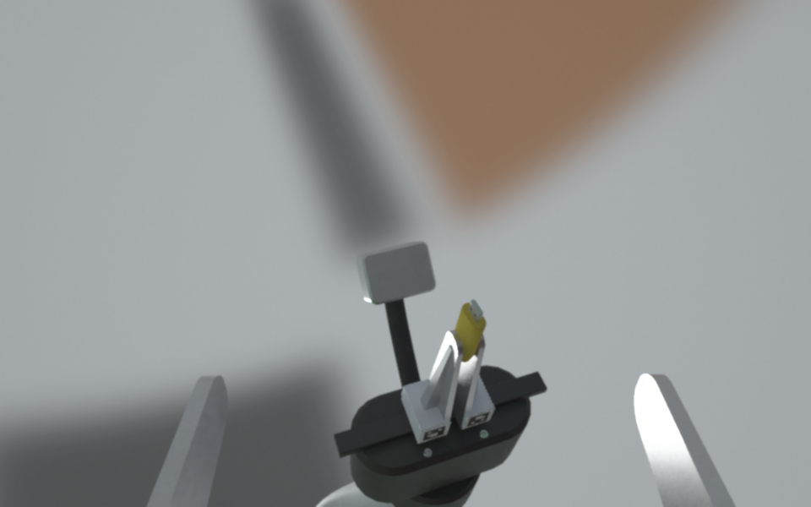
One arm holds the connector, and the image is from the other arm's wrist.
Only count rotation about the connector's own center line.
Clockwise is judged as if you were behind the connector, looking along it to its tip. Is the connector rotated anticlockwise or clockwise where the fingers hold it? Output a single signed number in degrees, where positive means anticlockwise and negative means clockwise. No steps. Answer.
-7
